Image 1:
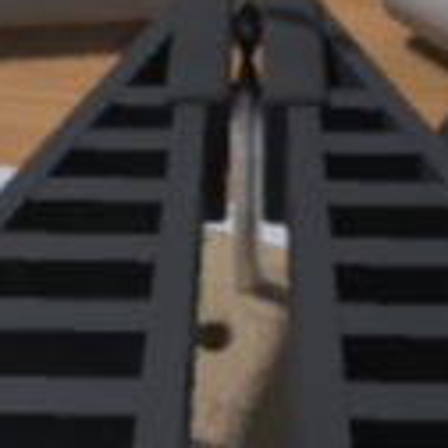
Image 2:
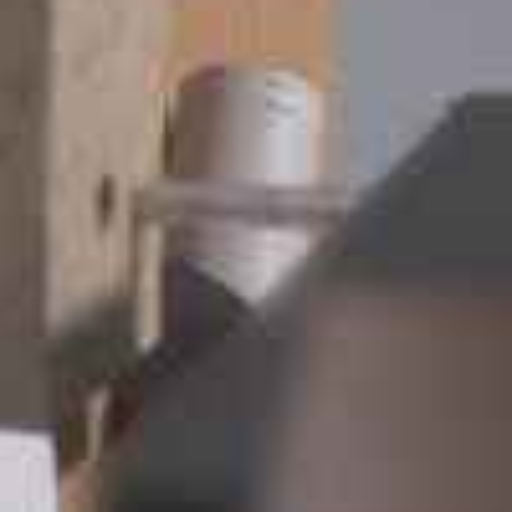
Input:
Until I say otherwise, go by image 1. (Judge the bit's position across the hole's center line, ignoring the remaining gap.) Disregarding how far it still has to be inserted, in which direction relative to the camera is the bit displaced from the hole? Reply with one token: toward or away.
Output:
away
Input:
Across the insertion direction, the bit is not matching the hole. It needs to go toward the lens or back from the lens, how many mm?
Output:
Toward the lens, 8 mm.
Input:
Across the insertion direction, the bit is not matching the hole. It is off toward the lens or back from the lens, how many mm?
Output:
Back from the lens, 8 mm.
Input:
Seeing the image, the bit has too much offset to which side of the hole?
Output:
The right
